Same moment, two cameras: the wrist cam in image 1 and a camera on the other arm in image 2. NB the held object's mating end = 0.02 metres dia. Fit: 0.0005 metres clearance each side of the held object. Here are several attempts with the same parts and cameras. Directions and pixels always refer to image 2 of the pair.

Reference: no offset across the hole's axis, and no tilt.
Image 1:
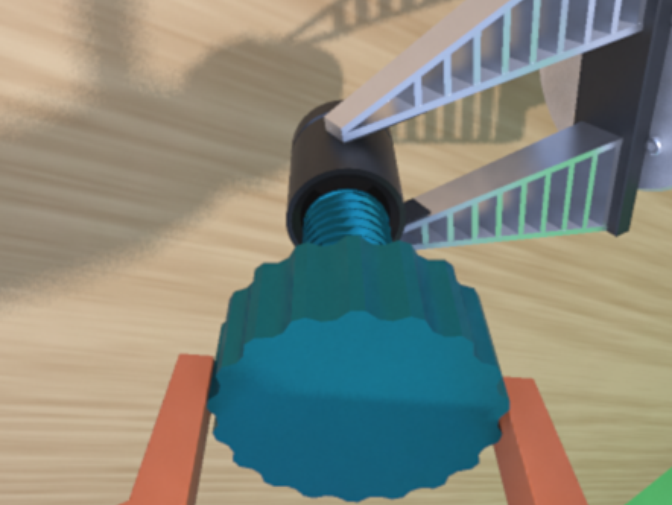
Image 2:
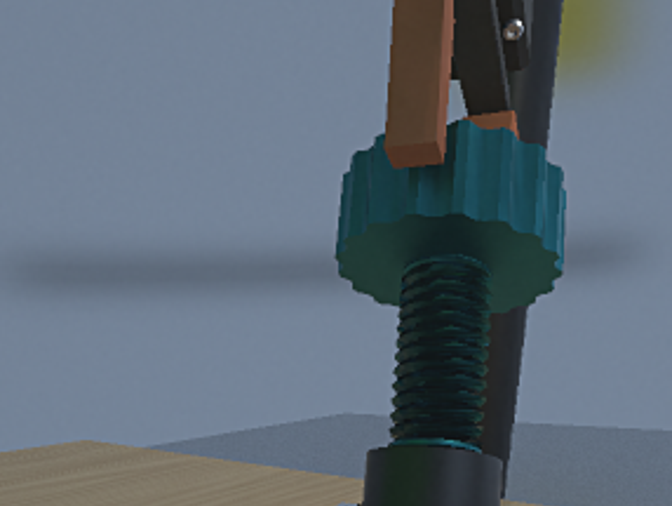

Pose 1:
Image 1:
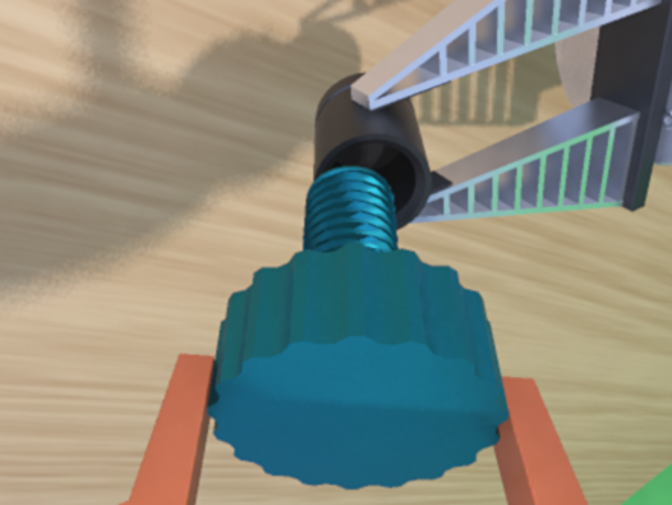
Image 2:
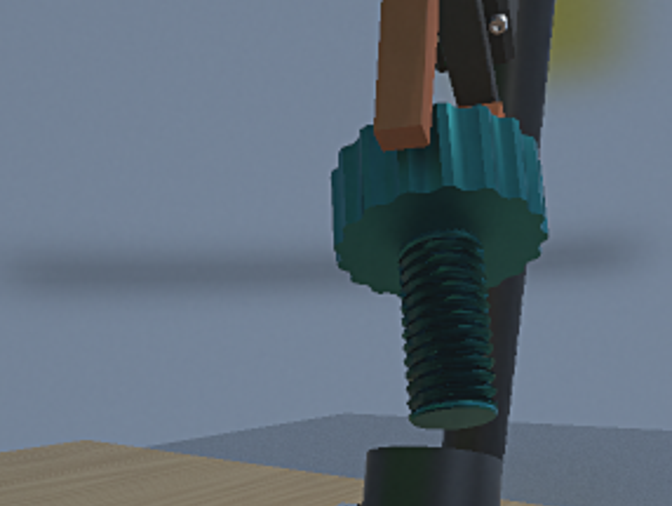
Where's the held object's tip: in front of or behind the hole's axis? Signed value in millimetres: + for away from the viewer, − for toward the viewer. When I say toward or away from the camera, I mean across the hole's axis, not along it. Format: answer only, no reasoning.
5.4
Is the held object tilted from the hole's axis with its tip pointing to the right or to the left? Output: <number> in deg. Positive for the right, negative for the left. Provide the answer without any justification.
8
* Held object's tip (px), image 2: (453, 419)
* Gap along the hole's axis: 9.6 mm

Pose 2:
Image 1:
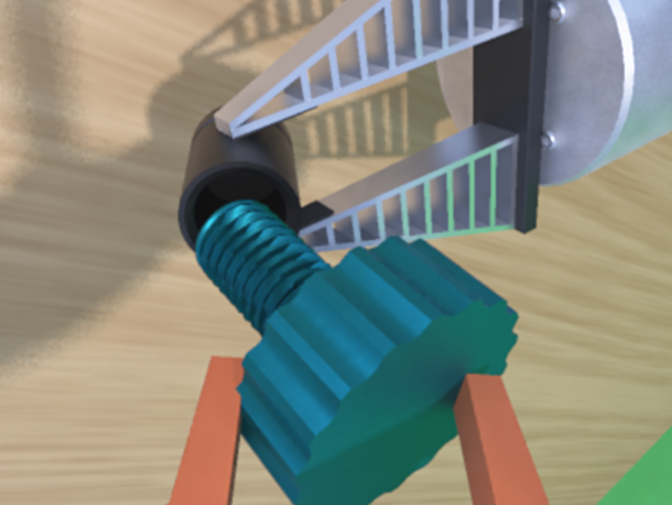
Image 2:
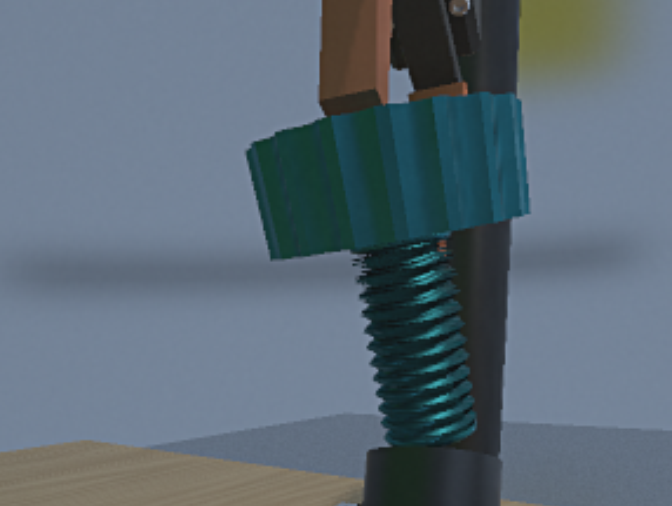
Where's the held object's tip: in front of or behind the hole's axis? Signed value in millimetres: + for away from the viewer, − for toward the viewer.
1.9
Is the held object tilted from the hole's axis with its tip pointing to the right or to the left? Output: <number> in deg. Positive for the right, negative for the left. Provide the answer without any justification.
12
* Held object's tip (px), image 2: (430, 433)
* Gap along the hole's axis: 5.5 mm

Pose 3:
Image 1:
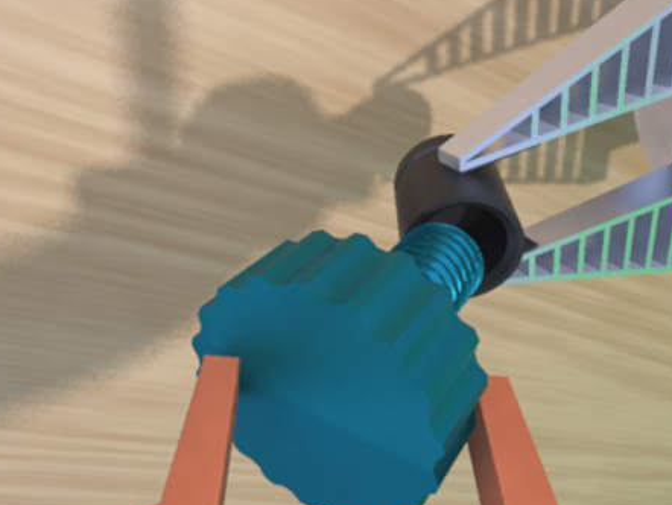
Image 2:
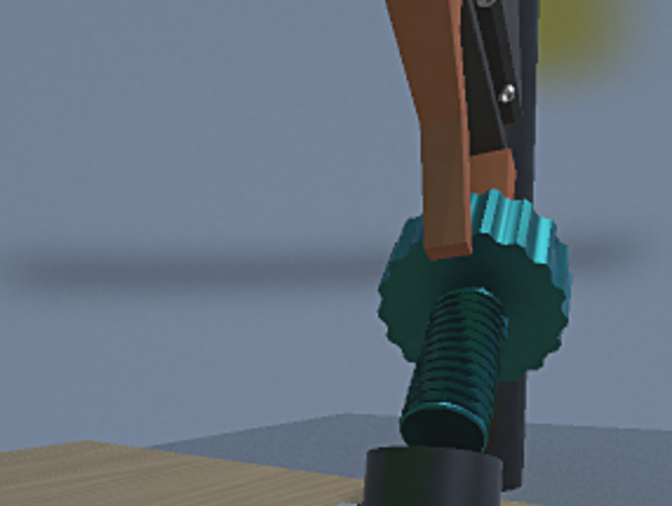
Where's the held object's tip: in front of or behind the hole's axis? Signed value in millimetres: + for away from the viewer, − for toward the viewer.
4.9
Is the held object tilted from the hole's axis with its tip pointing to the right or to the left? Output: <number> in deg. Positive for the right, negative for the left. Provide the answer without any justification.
-7
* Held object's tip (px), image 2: (442, 436)
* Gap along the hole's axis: 5.6 mm

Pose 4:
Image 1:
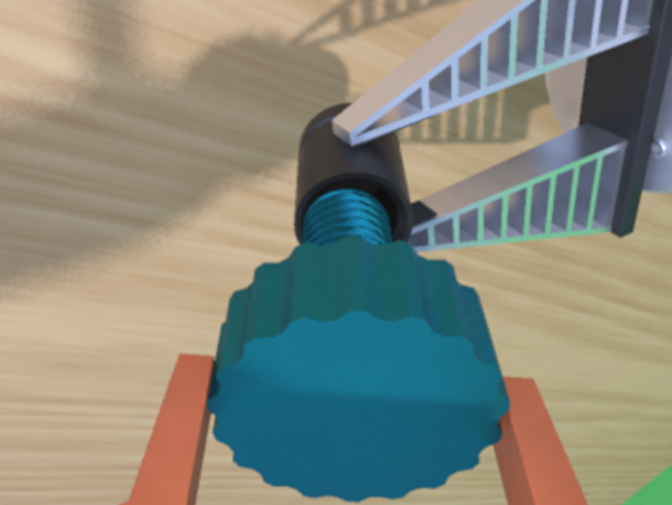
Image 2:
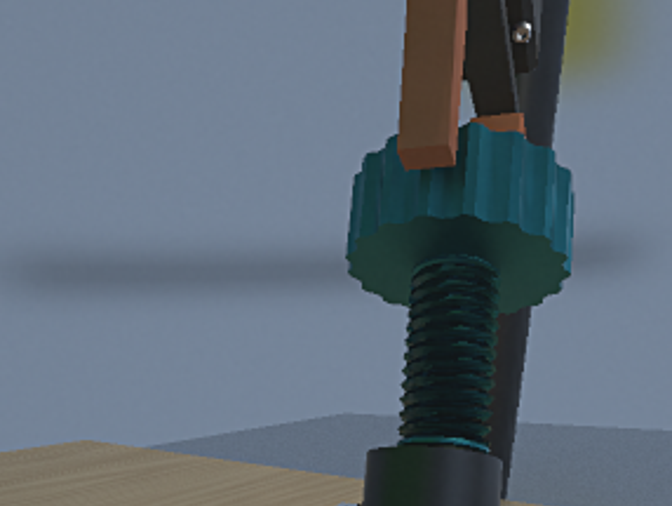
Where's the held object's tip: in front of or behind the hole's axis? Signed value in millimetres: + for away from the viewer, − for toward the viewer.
1.6
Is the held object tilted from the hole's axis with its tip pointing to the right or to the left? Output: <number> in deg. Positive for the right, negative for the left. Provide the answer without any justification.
0
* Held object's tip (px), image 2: (442, 452)
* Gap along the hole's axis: 1.6 mm

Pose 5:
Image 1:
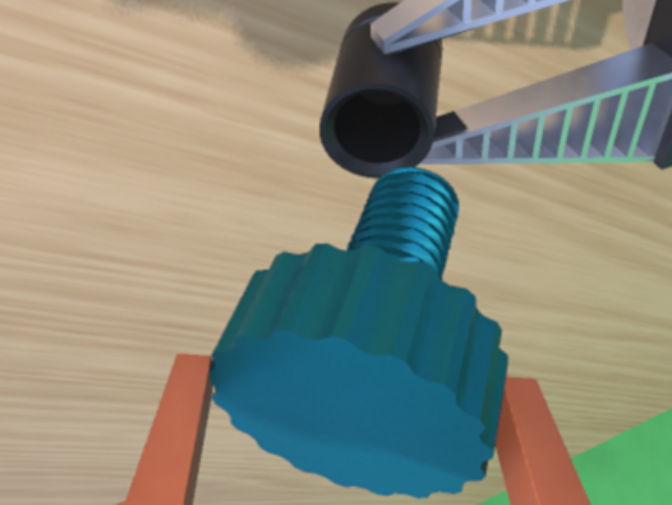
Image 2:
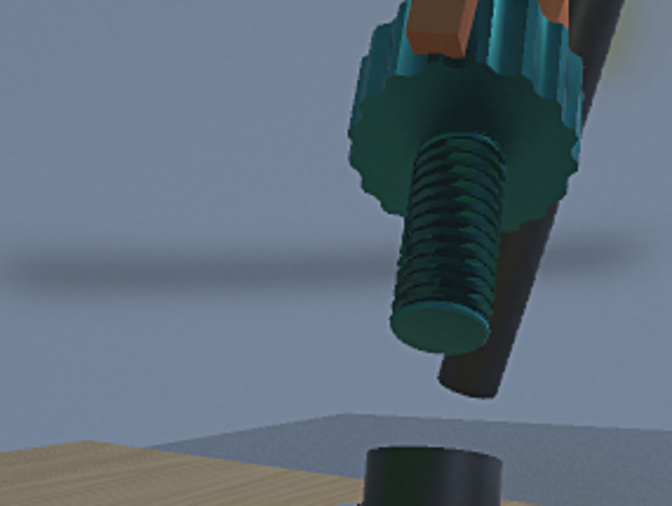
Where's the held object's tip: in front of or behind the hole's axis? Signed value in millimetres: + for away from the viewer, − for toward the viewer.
-11.0
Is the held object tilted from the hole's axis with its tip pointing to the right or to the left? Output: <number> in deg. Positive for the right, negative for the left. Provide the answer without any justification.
-3
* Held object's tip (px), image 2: (438, 333)
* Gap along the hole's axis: 22.7 mm
